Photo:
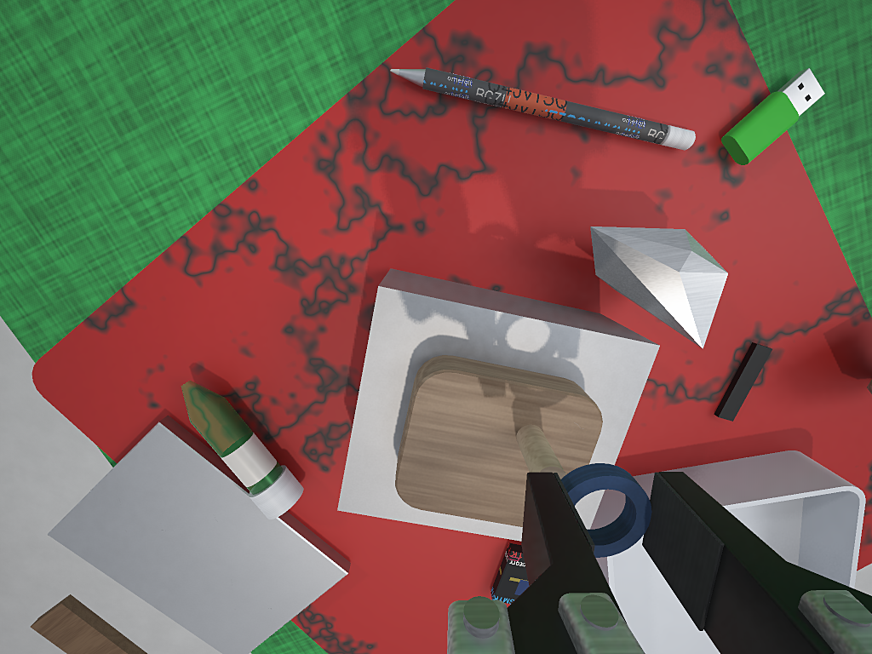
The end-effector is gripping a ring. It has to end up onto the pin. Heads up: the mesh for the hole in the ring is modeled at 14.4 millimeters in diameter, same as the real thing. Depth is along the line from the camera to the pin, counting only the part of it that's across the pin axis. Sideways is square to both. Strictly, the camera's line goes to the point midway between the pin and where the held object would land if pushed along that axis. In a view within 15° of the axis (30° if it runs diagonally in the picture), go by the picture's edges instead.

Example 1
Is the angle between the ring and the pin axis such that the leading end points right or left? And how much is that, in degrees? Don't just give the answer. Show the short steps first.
Leading end at [594, 502]
10 mm back along its center line: [613, 535]
If it were straight, that would be at [613, 535]
The difference has a component of 0.0 px right
At about 5.0 px/mm, that's 0.0 / 5.0 = 0.0 mm
Its tail end leans asin(0.0 / 10) = 0° that way
Answer: 0°
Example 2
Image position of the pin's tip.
[551, 480]
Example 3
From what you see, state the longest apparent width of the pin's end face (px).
33 px
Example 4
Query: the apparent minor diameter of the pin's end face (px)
28 px
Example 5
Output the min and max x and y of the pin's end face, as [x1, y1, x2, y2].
[534, 466, 567, 494]
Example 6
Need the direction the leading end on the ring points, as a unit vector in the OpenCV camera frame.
[-0.02, -0.27, 0.96]
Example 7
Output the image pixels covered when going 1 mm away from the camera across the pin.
3.3
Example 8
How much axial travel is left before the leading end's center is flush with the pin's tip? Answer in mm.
13.2 mm
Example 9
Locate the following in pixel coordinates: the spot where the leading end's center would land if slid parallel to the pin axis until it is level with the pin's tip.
[573, 468]
